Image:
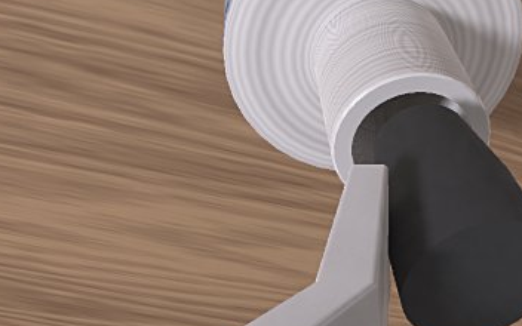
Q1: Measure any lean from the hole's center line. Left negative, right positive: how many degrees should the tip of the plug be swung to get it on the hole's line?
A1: 2.1°
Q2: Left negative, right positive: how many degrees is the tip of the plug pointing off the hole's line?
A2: -2.1°
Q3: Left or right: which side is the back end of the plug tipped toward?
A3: Right
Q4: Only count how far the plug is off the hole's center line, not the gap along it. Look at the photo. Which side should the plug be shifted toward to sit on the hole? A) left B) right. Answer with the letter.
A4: A
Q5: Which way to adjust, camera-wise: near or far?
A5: Far.
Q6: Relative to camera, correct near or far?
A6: Far
